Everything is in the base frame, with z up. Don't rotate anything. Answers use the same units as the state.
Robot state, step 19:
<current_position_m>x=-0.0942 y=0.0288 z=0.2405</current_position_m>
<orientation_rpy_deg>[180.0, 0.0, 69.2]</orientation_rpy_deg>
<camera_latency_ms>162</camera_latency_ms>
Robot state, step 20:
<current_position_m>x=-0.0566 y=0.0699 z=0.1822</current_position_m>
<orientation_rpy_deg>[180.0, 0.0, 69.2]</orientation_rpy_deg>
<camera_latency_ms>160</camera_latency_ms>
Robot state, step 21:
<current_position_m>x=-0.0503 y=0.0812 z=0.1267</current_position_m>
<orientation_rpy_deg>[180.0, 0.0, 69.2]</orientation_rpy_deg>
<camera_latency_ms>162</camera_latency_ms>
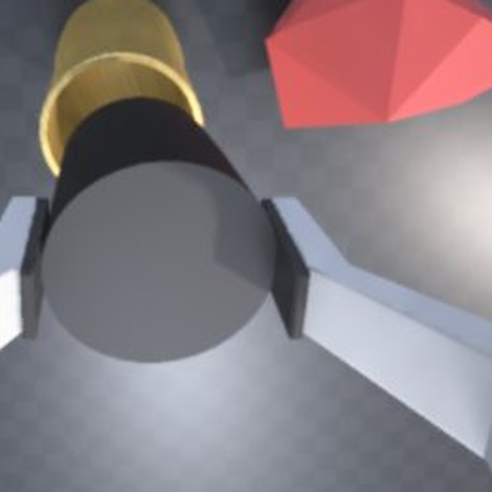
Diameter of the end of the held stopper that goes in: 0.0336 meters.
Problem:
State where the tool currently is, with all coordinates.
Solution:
x=-0.0503 y=0.0812 z=0.1267
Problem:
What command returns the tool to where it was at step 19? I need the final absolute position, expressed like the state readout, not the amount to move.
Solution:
x=-0.0942 y=0.0288 z=0.2405
